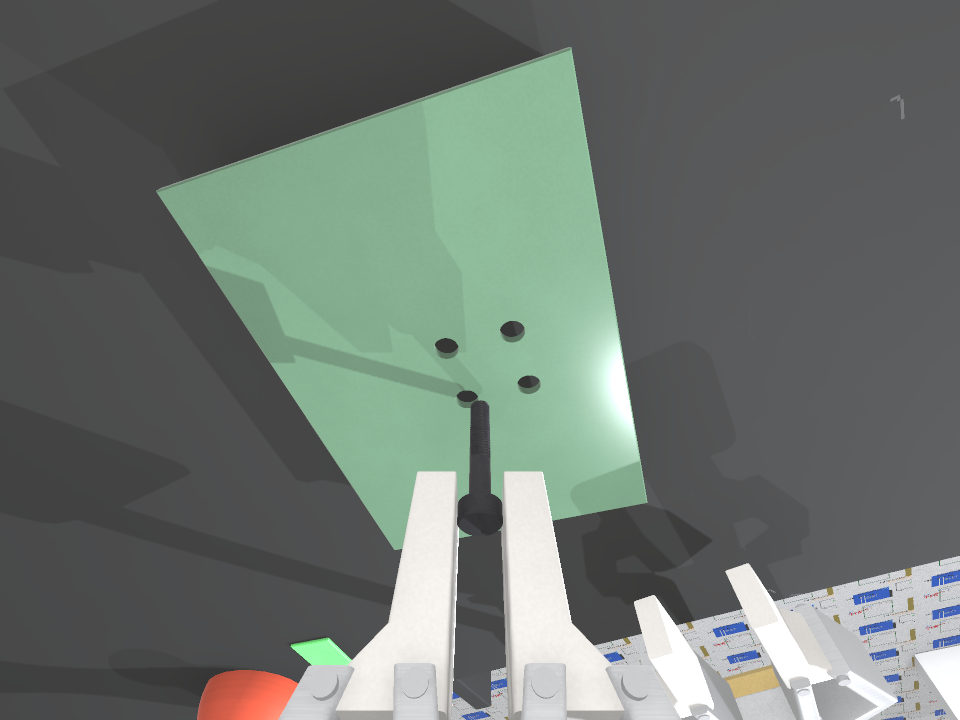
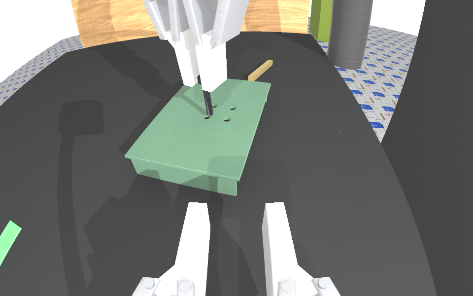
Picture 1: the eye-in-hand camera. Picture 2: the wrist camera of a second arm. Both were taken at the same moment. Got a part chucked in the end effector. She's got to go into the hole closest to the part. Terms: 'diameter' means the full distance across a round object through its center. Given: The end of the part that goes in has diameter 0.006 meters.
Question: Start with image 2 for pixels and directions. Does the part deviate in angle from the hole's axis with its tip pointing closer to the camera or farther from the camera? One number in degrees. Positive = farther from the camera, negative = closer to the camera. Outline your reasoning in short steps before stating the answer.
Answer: If it were straight, the part would be seen about 56° from end-on
It's seen about 53° from end-on
Its back end leans 56 - 53 = 3° closer to the camera, so its tip points farther from the camera
Answer: 3

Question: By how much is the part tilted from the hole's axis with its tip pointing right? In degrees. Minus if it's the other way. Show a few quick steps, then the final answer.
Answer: Tip at (210, 113)
20 mm back along its center line: (207, 96)
If it were straight, that would be at (208, 95)
The difference has a component of 1.1 px left
At about 1.11 px/mm, that's 1.1 / 1.11 = 1.0 mm
Its back end leans asin(1.0 / 20) = 3° that way, so its tip points right
Answer: 3

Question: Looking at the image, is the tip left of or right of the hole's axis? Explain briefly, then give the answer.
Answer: Tip at (210, 113), hole at (206, 116)
Gap along the axis ≈ 4.3 mm
Pushed straight in, it lands at (210, 117)
Its miss has a component of 3.6 px right
Scale that way ≈ 1.04 px/mm
Offset = 3.6 / 1.04 = 3.5 mm
Answer: right

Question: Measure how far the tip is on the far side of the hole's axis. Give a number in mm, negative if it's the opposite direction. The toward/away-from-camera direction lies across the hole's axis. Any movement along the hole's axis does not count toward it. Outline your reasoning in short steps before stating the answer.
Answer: Image 2: tip at (210, 113), hole at (206, 116)
Image 1: tip at (480, 406), hole at (467, 399)
Let g be the gap along the axis, d the offset away from image 2's camera, and s the offset to the right in image 2
s ≈ 3.5 mm
In image 2 it looks 2.2 mm out along the axis: 0.82 g + 0.57 d - 0.01 s = 2.2
In image 1 it looks 2.1 mm out along the axis: 0.63 g - 0.56 d - 0.53 s = 2.1
Solving: g = 4.3 mm, d = -2.2 mm
Answer: -2.2
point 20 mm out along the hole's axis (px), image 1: (465, 444)
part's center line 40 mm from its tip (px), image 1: (480, 520)
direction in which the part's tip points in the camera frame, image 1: [0.00, -0.63, 0.78]
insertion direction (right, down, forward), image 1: [0.00, -0.57, 0.82]
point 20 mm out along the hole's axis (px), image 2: (204, 99)
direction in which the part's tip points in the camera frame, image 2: [0.07, 0.69, 0.72]
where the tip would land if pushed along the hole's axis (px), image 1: (480, 397)

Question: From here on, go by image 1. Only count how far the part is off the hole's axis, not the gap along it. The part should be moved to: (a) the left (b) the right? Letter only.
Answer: a

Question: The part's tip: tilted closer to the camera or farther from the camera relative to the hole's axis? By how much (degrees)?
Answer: closer, 4°
